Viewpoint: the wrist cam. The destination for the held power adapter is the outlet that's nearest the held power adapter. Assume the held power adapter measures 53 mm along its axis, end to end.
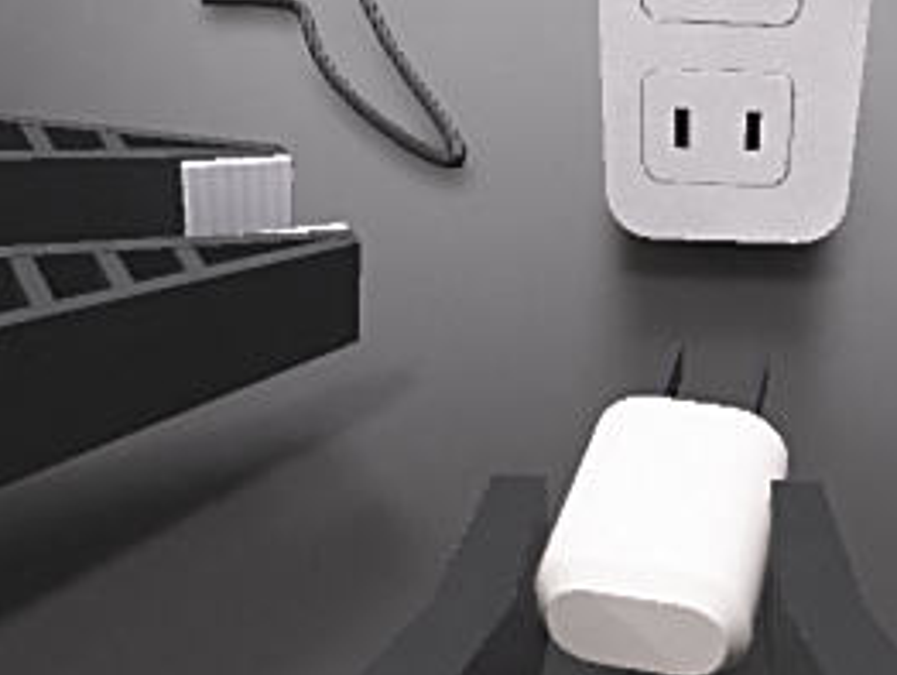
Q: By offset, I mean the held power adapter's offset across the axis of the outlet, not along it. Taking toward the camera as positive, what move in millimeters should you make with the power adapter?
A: 7.8 mm
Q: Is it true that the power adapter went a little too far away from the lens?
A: Yes
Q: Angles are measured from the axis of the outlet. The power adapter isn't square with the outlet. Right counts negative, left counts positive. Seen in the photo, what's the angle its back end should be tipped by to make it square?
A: -11°
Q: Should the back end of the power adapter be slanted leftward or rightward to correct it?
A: It should be slanted rightward.
